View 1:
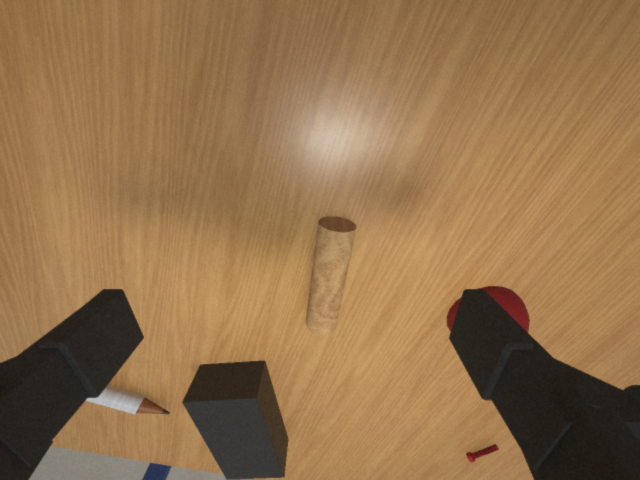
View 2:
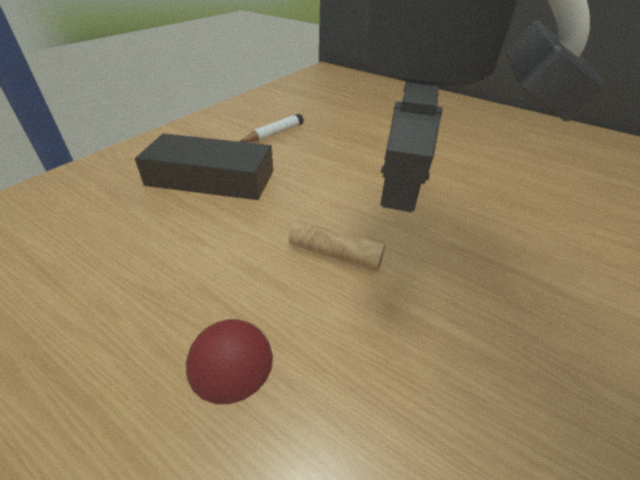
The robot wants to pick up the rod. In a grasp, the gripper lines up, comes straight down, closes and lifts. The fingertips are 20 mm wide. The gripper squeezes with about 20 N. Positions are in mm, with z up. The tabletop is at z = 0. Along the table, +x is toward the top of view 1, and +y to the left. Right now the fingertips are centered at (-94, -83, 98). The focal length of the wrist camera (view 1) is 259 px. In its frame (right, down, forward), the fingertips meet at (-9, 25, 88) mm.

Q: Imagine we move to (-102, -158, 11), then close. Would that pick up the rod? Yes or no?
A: No

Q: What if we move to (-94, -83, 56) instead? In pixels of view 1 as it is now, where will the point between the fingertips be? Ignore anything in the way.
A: (302, 252)

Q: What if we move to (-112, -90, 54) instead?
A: (316, 279)

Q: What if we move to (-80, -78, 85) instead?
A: (281, 259)

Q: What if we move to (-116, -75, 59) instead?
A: (287, 291)
